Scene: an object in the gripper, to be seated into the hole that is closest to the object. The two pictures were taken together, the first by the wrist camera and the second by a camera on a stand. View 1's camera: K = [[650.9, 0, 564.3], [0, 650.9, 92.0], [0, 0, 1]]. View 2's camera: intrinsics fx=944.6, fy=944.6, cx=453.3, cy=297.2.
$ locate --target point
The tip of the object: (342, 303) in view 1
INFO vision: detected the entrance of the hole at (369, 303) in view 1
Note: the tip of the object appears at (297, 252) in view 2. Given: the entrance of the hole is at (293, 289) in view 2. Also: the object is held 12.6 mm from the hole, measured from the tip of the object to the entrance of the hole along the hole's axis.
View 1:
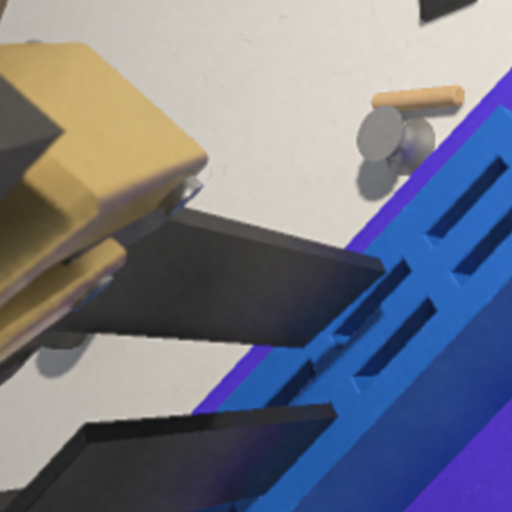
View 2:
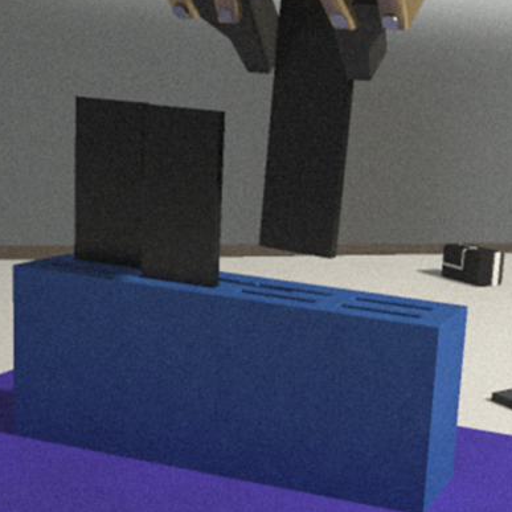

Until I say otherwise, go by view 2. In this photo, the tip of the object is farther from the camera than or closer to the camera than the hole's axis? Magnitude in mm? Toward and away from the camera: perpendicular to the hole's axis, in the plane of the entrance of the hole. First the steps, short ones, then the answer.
View 2: tip at (297, 252), hole at (293, 289)
View 1: tip at (342, 303), hole at (369, 303)
Let g be the gap along the axis, d the offset away from view 2's camera, and s the offset to the right in view 2
s ≈ 0.5 mm
In view 2 it looks 11.7 mm out along the axis: 0.98 g + 0.2 d = 11.7
In view 1 it looks 5.7 mm out along the axis: 0.65 g + 0.72 d - 0.24 s = 5.7
Solving: g = 12.6 mm, d = -3.3 mm
So: closer, 3.3 mm

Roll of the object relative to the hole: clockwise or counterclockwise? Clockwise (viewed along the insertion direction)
clockwise

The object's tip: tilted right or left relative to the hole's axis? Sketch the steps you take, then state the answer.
Tip at (297, 252)
50 mm back along its center line: (312, 89)
If it were straight, that would be at (305, 89)
The difference has a component of 6.8 px right
At about 3.35 px/mm, that's 6.8 / 3.35 = 2.0 mm
Its tail end leans asin(2.0 / 50) = 2° that way, so its tip points left
So: left
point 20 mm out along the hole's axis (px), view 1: (306, 296)
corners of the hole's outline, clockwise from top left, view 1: (402, 257), (410, 271), (337, 349), (329, 335)
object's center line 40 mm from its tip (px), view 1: (175, 276)
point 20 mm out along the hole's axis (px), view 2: (296, 226)
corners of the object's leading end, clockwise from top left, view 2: (258, 246), (264, 245), (335, 258), (330, 259)
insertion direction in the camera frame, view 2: [-0.09, 0.98, 0.20]
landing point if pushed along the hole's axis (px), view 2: (294, 291)
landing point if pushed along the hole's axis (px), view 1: (380, 307)
